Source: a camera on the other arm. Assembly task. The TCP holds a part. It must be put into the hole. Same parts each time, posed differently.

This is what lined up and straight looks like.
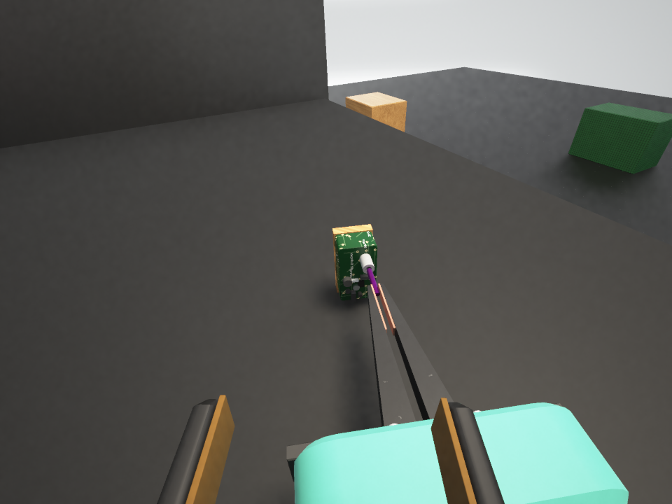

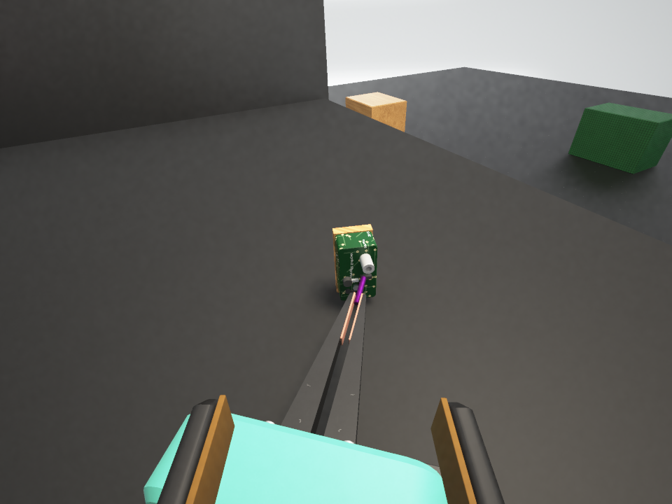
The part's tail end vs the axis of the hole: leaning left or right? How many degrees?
Left, 21°
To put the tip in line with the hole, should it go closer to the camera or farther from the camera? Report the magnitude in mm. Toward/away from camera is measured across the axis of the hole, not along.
Closer, 3.4 mm
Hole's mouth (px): [368, 269]
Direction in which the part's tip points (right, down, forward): [0.25, -0.59, 0.77]

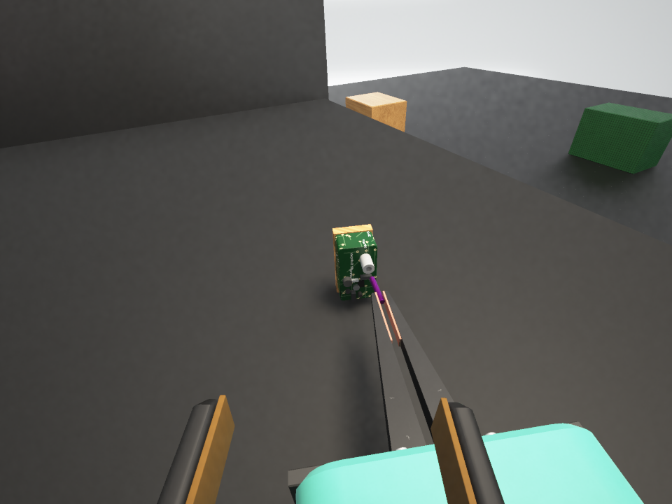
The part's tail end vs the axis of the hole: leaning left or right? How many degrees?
Right, 3°
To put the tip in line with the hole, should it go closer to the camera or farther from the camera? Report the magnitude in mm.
0.0 mm
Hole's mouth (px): [368, 269]
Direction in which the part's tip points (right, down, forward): [-0.16, -0.50, 0.85]

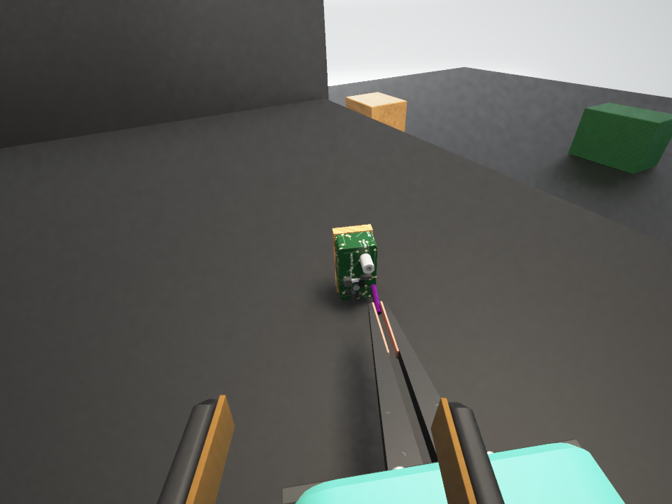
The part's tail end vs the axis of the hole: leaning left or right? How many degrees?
Left, 4°
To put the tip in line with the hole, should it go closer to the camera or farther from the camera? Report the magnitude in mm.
Closer, 3.2 mm
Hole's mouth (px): [368, 269]
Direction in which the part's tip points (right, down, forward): [-0.04, -0.57, 0.82]

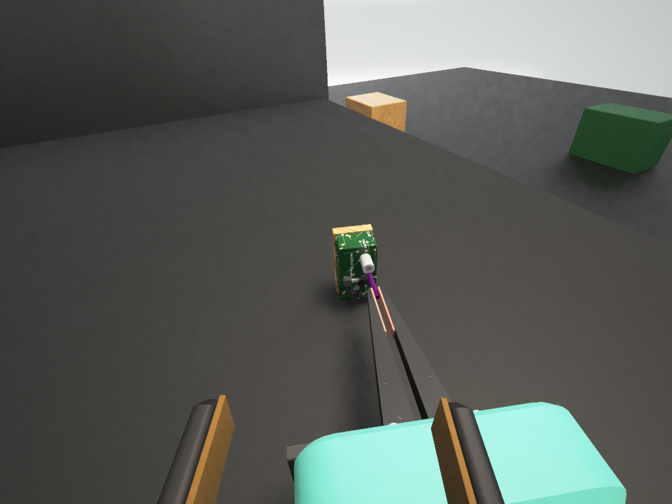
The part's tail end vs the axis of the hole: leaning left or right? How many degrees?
Right, 1°
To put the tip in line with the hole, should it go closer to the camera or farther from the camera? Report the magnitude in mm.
Closer, 4.2 mm
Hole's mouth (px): [368, 269]
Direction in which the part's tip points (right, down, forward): [-0.13, -0.53, 0.84]

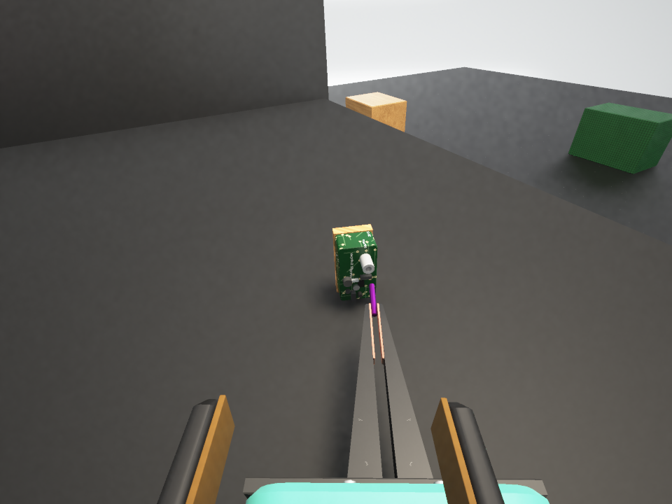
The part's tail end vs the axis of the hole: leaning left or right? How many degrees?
Left, 9°
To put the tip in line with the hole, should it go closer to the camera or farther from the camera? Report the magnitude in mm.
Closer, 1.0 mm
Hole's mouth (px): [368, 269]
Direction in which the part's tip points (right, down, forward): [0.02, -0.65, 0.76]

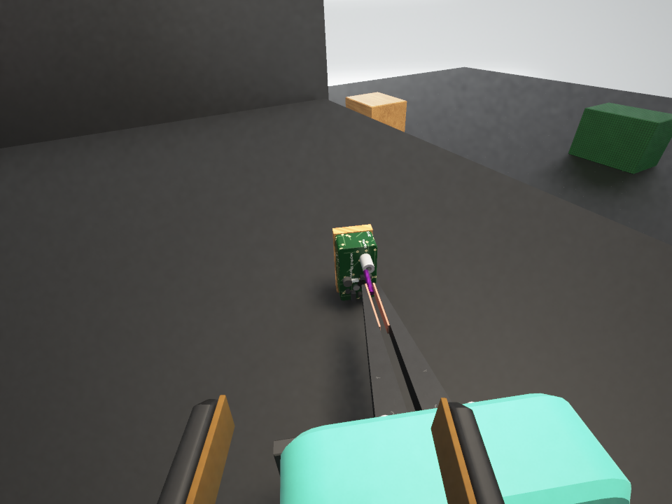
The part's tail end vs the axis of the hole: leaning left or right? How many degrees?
Left, 2°
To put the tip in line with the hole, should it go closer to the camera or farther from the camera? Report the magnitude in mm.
Farther, 1.0 mm
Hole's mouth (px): [368, 269]
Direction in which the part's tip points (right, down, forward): [-0.06, -0.49, 0.87]

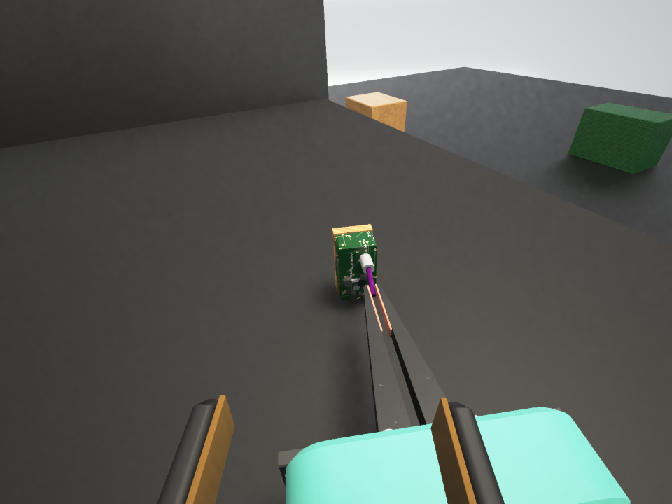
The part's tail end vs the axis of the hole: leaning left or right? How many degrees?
Left, 6°
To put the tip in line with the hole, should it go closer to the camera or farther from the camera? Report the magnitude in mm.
Farther, 2.9 mm
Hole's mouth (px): [368, 269]
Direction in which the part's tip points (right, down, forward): [-0.04, -0.61, 0.79]
